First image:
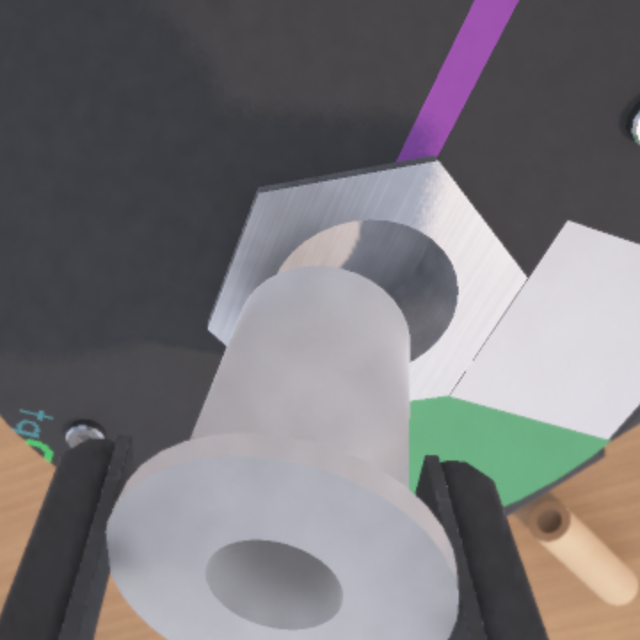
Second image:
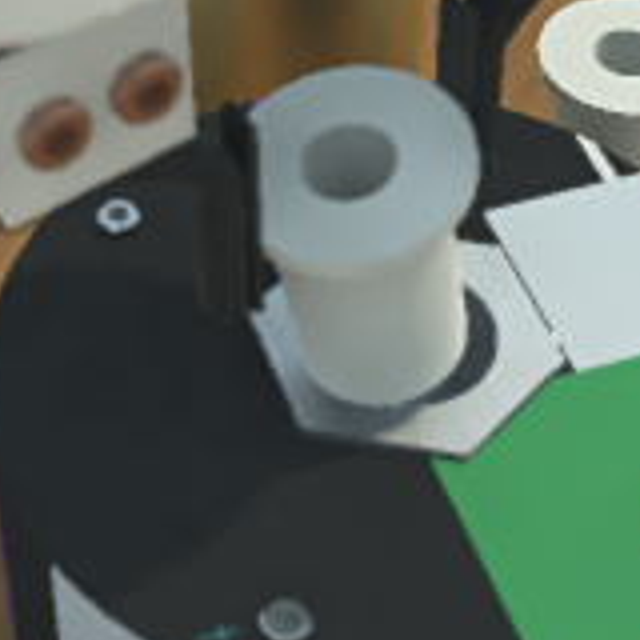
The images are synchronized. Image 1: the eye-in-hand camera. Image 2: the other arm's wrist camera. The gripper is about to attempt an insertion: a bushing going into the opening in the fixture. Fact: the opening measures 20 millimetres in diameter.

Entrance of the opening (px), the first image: (363, 304)
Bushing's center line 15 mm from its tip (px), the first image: (301, 444)
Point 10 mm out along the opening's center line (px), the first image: (377, 363)

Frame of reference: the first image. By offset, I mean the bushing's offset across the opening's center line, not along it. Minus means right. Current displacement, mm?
5 mm

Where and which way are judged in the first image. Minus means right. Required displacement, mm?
-5 mm
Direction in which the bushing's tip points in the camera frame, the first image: [0.20, -0.52, 0.83]

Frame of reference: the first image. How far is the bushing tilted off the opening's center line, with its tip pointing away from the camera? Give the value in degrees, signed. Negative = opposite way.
4

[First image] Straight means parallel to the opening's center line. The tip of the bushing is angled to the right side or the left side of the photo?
It is angled to the right side.

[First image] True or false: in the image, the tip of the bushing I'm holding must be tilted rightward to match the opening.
False
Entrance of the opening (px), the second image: (404, 334)
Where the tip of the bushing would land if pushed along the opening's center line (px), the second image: (379, 362)
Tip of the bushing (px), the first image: (321, 341)
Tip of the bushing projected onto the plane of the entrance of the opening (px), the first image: (318, 315)

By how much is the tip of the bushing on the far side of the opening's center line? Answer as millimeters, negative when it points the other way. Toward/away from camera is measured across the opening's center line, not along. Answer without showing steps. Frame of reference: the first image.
0
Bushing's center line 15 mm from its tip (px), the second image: (365, 248)
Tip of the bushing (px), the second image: (382, 333)
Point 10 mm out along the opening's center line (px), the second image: (411, 271)

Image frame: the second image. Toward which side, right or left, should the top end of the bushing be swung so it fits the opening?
right

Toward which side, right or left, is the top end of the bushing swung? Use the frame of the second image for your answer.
left

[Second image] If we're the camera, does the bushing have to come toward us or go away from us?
away from us
